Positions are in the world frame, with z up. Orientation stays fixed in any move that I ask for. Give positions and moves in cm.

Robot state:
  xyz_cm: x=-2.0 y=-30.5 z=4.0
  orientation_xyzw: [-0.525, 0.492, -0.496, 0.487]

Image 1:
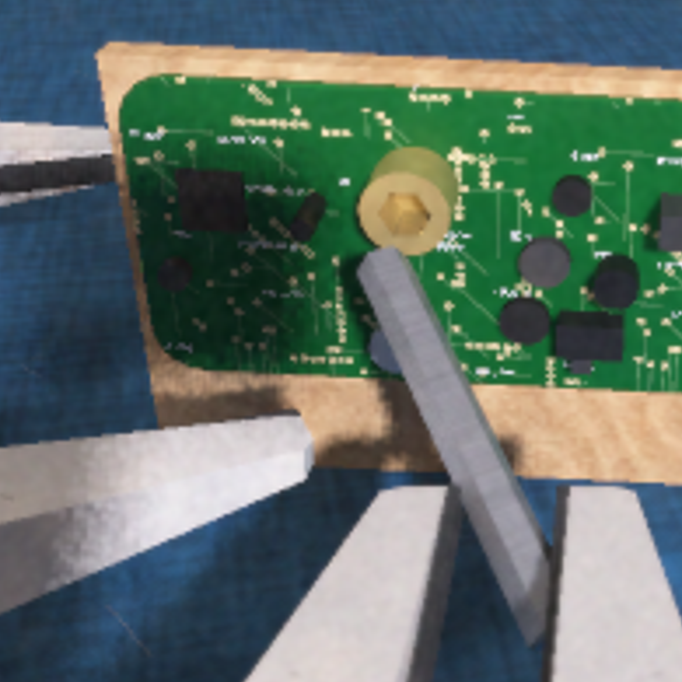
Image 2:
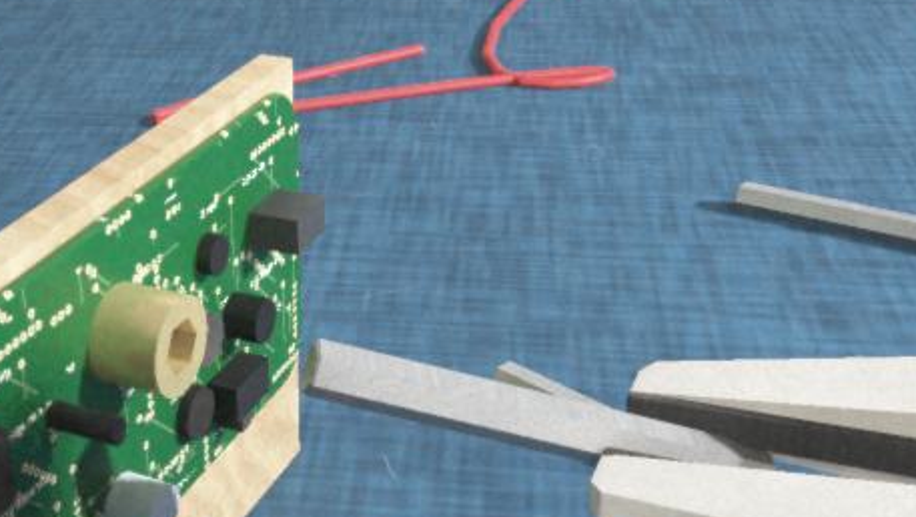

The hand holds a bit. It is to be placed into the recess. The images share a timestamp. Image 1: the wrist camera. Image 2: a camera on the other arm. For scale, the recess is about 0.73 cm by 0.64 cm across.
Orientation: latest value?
[-0.525, 0.492, -0.496, 0.487]
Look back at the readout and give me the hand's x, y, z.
x=-2.0 y=-30.5 z=4.0
